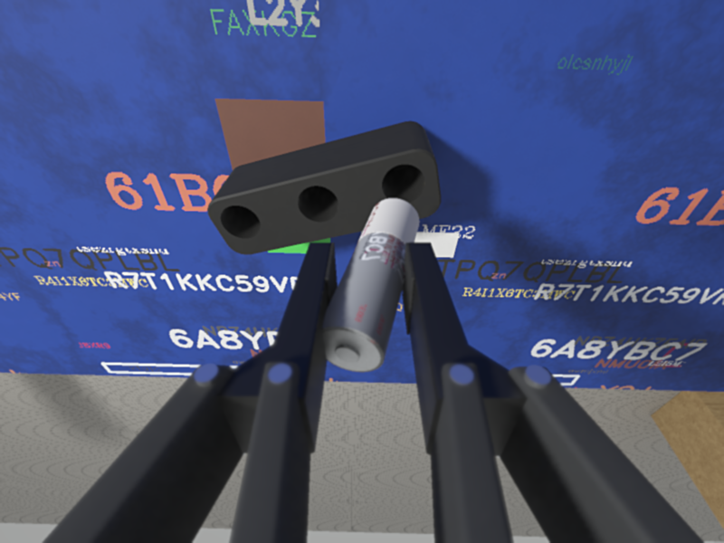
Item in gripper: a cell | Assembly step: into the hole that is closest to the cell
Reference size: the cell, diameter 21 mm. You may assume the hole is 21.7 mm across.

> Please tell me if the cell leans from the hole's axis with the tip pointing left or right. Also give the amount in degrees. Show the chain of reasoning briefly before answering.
Tip at (395,219)
50 mm back along its center line: (365,301)
If it were straight, that would be at (404,304)
The difference has a component of 37.5 px left
At about 3.07 px/mm, that's 37.5 / 3.07 = 12.2 mm
Its back end leans asin(12.2 / 50) = 14° that way, so its tip points right
So: 14° right

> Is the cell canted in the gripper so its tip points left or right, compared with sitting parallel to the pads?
Right

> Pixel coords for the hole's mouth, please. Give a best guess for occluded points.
(403,184)

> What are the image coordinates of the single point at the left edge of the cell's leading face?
(372,220)

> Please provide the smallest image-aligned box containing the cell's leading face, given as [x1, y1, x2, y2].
[371, 197, 419, 239]

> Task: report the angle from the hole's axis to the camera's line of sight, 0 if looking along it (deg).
27

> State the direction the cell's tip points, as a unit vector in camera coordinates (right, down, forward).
[0.26, -0.65, 0.72]

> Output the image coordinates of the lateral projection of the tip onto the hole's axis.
(408,218)

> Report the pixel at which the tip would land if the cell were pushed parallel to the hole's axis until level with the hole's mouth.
(391,186)

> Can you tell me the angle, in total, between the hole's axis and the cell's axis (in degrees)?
14
